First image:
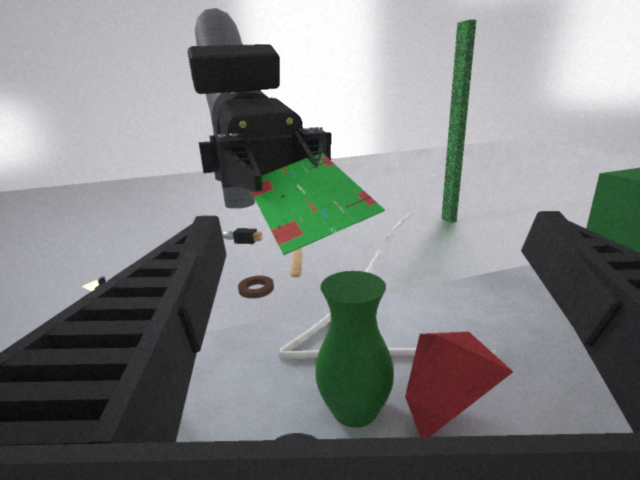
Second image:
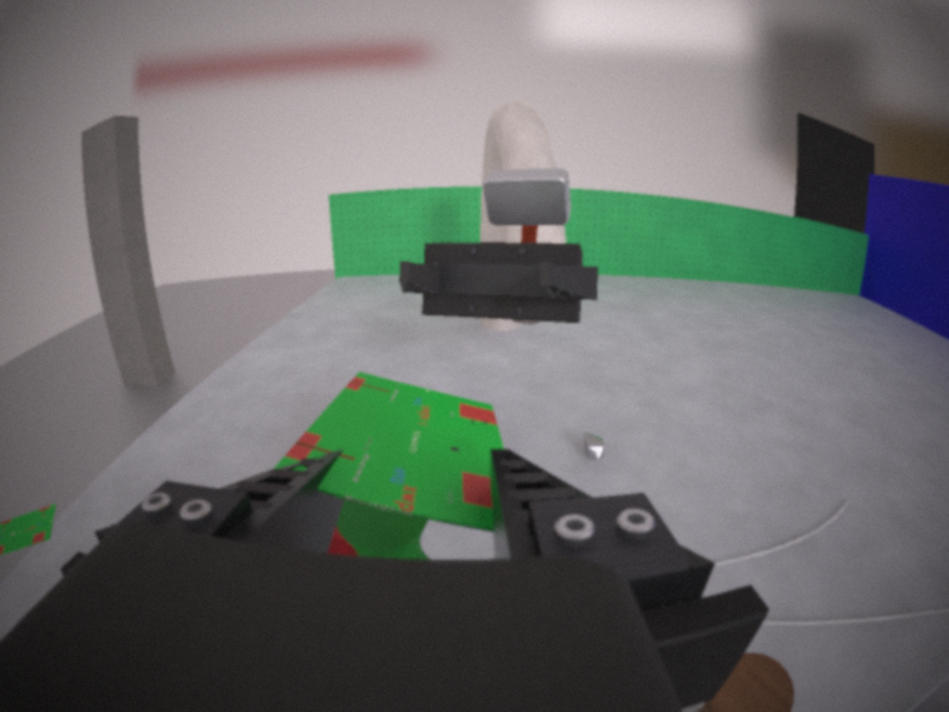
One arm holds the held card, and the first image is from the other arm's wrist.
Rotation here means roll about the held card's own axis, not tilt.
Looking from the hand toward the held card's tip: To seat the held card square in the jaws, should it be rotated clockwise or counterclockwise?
counterclockwise
